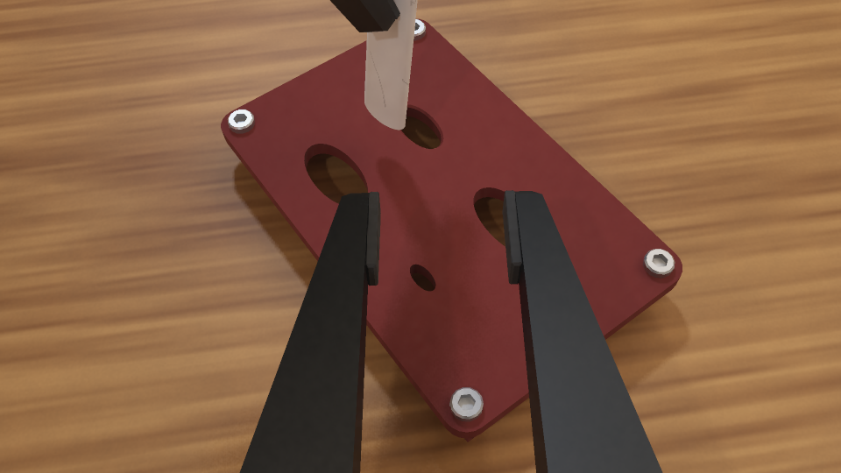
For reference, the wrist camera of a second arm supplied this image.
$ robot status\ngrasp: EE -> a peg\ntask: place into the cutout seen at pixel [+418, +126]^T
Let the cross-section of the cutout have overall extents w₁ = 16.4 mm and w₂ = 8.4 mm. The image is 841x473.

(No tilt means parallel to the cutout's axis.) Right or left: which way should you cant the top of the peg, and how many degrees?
Left, 7 degrees
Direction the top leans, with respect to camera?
Away from the camera.
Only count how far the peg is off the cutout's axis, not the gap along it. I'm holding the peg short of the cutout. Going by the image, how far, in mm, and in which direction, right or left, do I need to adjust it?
8.3 mm, right
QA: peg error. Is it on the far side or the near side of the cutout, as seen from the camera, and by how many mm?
Near side, 5.3 mm
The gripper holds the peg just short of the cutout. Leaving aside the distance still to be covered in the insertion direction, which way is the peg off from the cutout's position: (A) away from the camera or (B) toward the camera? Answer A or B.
B
